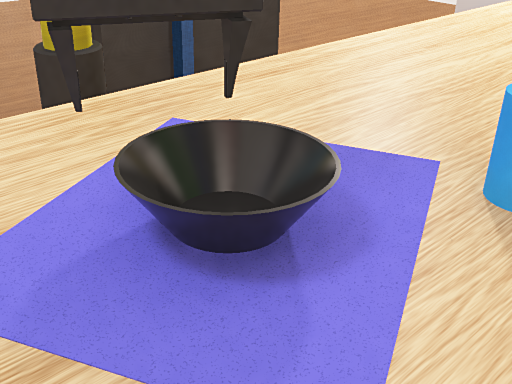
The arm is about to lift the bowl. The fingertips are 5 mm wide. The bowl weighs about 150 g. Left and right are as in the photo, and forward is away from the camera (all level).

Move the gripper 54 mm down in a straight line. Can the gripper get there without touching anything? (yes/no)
no
